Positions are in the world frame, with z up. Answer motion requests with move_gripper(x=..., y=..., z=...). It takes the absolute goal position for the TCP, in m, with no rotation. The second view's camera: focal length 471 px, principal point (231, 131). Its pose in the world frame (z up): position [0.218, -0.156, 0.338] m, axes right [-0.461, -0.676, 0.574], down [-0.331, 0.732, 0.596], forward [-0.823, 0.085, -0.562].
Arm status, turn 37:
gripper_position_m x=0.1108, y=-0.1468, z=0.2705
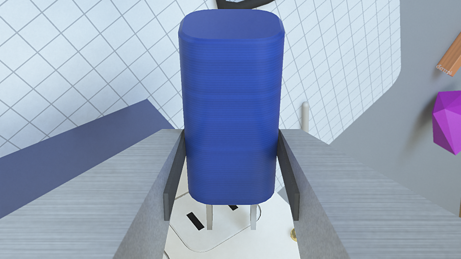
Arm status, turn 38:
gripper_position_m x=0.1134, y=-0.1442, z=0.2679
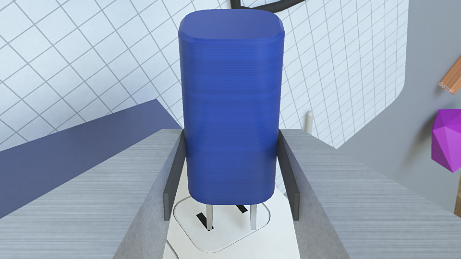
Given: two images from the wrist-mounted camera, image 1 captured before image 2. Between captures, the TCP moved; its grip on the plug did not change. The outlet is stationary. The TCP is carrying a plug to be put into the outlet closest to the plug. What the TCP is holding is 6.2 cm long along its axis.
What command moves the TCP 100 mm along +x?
move_gripper(x=0.2134, y=-0.1442, z=0.2679)
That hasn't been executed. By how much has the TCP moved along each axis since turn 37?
x=0.0026, y=0.0026, z=-0.0026
